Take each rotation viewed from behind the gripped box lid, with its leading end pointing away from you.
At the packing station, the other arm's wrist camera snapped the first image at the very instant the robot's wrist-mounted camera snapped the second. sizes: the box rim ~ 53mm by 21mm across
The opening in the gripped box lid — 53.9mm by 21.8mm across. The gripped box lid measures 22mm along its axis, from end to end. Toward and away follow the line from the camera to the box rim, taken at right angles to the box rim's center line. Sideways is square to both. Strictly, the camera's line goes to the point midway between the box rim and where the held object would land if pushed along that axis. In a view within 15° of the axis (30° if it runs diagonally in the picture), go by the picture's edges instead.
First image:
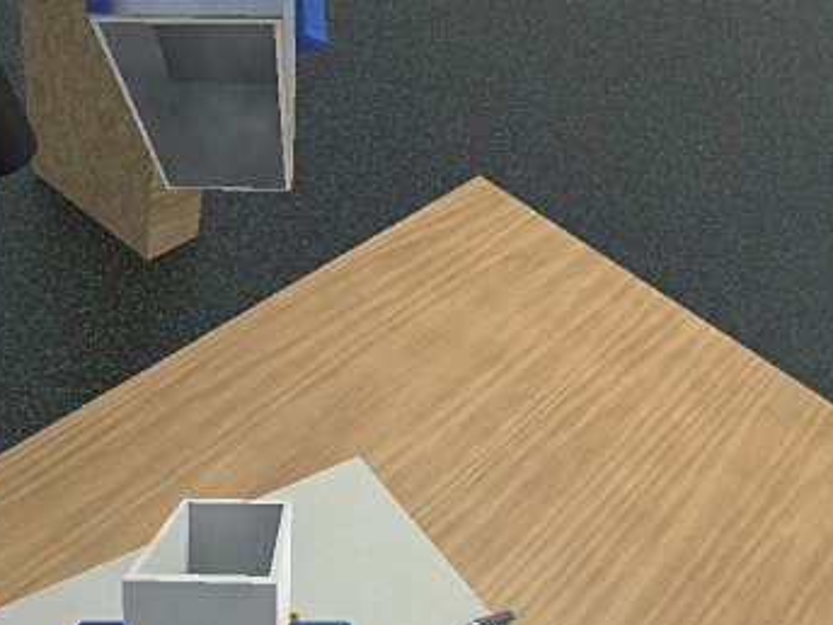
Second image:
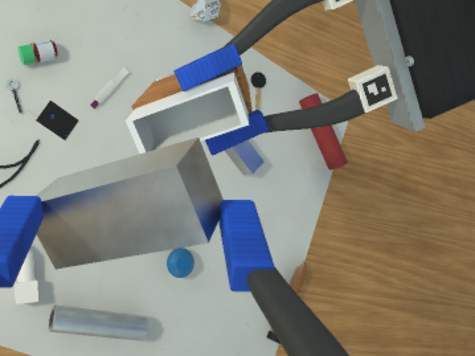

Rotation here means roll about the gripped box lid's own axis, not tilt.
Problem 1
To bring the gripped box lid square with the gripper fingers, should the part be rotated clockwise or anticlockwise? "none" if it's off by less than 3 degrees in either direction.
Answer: clockwise
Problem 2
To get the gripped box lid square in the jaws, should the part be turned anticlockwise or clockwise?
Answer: clockwise
